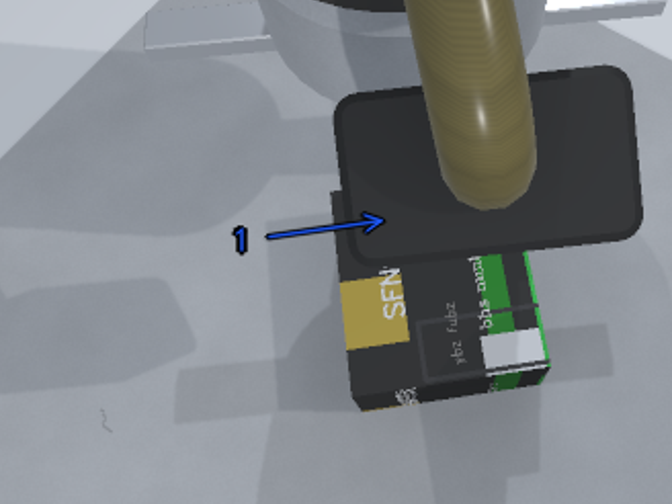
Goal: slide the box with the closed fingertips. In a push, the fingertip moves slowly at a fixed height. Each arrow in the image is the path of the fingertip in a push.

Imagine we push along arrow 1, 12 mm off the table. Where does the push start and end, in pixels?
From (268, 236) to (381, 220)

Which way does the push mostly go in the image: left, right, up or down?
right

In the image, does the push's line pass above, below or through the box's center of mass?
Above it

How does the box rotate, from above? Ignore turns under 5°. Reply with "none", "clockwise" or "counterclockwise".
clockwise
